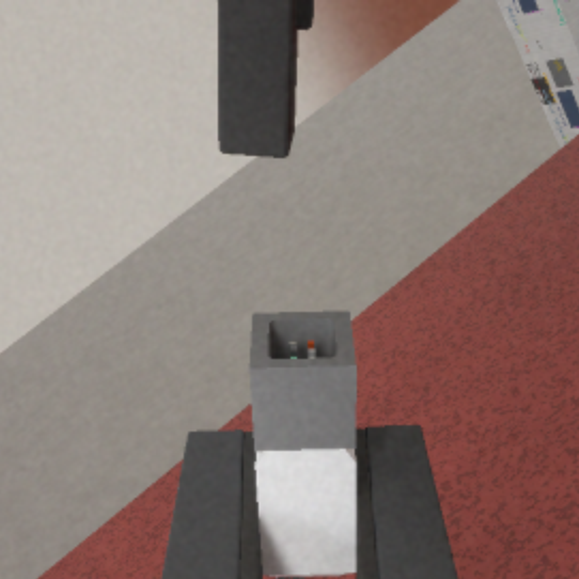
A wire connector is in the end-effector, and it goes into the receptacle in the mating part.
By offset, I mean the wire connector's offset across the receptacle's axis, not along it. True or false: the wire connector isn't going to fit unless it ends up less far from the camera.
False

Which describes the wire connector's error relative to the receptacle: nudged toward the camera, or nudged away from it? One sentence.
It's nudged toward the camera.

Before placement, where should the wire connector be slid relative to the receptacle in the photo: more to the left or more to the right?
It should be slid more to the right.

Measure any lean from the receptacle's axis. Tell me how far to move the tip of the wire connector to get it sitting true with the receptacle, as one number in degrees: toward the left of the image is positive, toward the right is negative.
-4°
